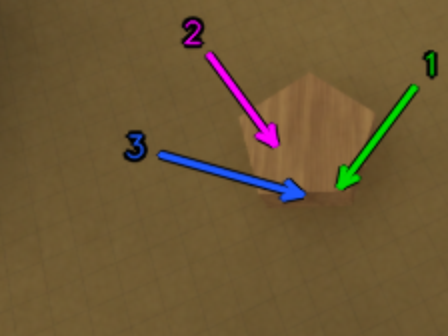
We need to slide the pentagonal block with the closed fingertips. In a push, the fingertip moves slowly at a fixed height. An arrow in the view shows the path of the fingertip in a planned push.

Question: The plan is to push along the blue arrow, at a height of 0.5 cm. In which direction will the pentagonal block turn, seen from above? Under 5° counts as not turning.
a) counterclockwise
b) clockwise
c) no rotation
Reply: a
